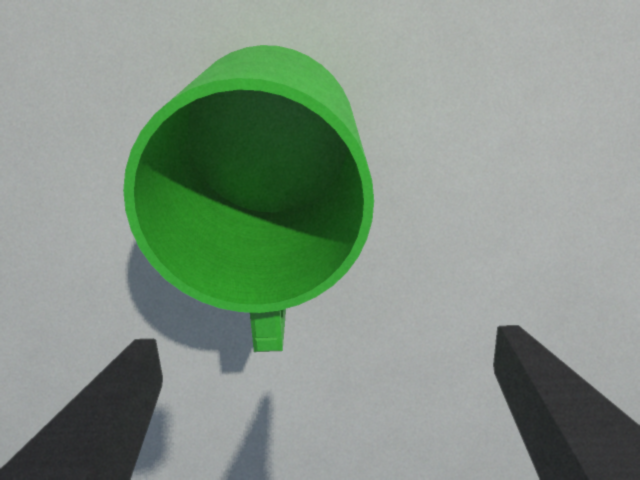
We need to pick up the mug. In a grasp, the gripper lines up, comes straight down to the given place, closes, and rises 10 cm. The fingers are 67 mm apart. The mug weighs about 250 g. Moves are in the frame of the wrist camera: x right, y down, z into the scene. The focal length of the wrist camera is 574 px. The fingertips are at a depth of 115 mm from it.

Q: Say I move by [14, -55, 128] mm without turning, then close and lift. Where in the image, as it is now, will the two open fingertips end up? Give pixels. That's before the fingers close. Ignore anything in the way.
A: [278, 165] and [436, 159]

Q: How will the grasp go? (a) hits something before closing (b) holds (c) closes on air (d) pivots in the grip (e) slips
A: b

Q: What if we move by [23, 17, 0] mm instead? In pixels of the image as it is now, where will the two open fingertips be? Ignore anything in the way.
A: [273, 445] and [609, 433]

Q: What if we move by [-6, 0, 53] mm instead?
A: [189, 321] and [418, 312]
